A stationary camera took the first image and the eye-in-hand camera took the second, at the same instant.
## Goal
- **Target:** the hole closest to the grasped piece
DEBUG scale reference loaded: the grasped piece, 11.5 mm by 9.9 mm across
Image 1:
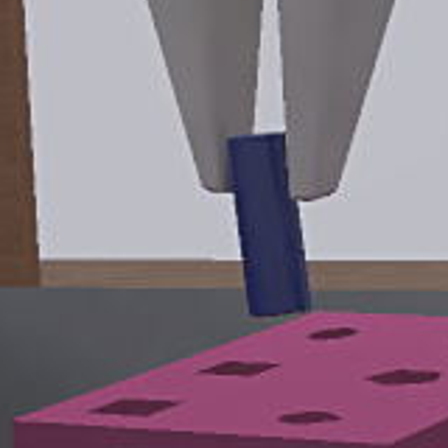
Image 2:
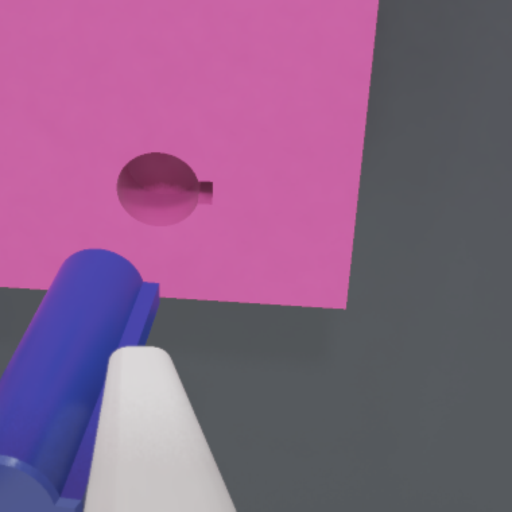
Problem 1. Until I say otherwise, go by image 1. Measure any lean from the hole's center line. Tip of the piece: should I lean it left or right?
Left.
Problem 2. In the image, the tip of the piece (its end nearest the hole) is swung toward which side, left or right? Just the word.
right
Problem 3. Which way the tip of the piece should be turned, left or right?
It should be turned to the left.
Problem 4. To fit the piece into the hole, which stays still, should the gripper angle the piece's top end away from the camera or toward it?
Angle the top end 3 degrees toward the camera.
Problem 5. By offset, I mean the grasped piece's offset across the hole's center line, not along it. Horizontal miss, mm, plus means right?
-4.4 mm
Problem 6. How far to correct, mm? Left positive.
-4.4 mm
